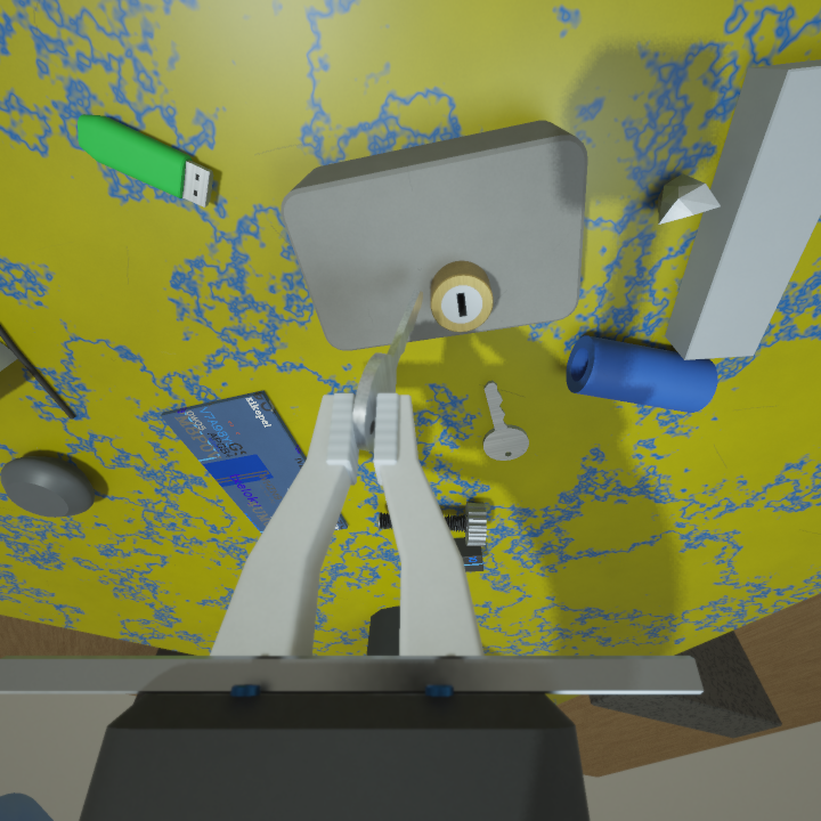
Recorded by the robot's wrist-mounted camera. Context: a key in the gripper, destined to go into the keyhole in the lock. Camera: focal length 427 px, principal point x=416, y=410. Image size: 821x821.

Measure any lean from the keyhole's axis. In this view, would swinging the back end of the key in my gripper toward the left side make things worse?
Yes
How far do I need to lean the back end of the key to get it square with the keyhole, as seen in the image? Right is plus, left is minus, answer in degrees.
14°
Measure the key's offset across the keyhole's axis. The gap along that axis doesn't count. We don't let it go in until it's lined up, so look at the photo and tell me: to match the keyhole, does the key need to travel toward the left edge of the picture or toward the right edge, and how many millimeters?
Toward the right edge, 14.3 mm
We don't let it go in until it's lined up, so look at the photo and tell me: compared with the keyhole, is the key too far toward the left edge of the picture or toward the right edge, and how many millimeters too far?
Toward the left edge, 14.3 mm
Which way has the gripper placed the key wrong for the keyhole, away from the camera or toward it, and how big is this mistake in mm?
Toward the camera, 5.4 mm.
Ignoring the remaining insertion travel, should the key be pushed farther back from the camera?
Yes.
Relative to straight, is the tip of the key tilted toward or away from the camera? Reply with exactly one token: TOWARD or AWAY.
TOWARD
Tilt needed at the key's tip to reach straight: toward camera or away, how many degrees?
Away, 13°
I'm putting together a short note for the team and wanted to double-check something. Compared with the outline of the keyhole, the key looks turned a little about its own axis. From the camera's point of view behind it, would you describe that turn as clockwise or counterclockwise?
Clockwise
